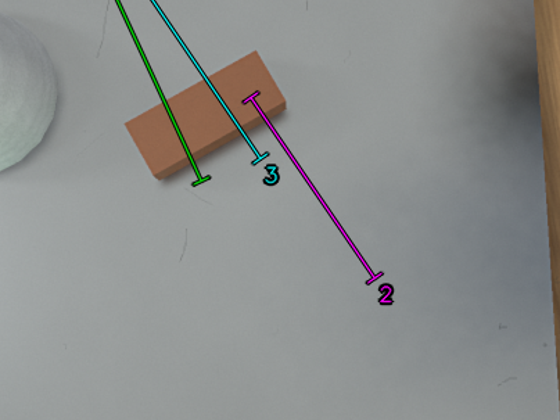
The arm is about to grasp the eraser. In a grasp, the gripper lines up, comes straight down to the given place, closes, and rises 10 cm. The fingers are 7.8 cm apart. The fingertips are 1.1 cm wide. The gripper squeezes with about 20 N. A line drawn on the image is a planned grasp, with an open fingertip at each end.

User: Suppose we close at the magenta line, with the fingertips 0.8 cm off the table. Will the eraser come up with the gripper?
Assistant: No.
